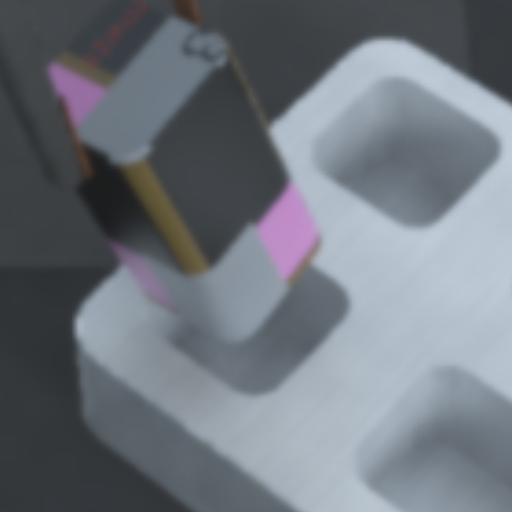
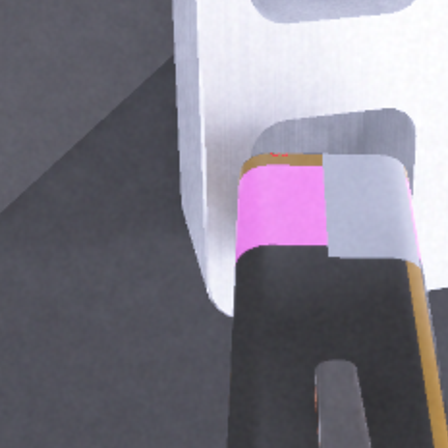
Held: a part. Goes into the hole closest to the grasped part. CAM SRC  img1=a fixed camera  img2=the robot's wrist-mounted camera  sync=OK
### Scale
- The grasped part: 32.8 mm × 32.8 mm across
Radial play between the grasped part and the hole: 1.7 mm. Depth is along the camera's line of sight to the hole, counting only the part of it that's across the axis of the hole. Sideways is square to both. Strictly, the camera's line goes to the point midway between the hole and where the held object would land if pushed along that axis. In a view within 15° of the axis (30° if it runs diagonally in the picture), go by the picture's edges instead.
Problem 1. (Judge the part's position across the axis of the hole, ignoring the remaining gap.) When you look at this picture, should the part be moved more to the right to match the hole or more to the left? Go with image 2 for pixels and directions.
right
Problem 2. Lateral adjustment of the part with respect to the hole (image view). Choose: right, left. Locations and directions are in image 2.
Right
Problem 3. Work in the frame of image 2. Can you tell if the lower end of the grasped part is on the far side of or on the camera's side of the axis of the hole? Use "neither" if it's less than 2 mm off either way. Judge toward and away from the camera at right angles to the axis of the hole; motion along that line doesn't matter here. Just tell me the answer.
Camera's side
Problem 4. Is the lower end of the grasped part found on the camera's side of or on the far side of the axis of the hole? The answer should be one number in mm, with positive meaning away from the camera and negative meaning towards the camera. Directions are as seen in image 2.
-4
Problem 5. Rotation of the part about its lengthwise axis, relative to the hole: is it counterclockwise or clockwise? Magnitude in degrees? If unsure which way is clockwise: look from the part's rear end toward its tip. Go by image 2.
0°
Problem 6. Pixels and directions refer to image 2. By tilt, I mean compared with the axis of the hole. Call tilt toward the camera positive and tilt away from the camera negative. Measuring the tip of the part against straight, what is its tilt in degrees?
+5°
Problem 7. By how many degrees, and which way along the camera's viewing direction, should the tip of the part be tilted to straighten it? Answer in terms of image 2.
5° away from the camera
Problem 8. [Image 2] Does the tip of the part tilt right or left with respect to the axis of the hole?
Right
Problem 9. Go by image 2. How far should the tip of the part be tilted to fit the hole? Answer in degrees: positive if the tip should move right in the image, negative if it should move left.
-18°
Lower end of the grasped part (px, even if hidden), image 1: (231, 262)
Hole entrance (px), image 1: (247, 307)
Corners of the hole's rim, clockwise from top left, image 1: (129, 315), (237, 212), (364, 299), (259, 409)
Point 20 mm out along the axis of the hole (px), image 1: (250, 254)
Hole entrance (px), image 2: (334, 189)
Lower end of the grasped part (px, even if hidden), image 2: (320, 211)
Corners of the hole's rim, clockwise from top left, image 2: (250, 124), (418, 104), (409, 248), (252, 273)
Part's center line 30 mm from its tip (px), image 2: (327, 336)
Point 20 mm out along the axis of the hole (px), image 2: (366, 243)
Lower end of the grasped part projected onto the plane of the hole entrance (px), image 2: (307, 187)
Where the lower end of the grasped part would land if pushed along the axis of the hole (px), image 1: (230, 287)
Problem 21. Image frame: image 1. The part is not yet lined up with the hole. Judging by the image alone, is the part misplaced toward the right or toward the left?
Toward the left
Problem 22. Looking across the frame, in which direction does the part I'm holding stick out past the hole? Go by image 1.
To the left.
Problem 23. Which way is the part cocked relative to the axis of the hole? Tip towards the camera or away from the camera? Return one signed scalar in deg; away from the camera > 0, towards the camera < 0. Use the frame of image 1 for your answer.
+1
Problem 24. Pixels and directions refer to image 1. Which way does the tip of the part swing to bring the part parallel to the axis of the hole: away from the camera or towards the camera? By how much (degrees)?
Towards, 1°
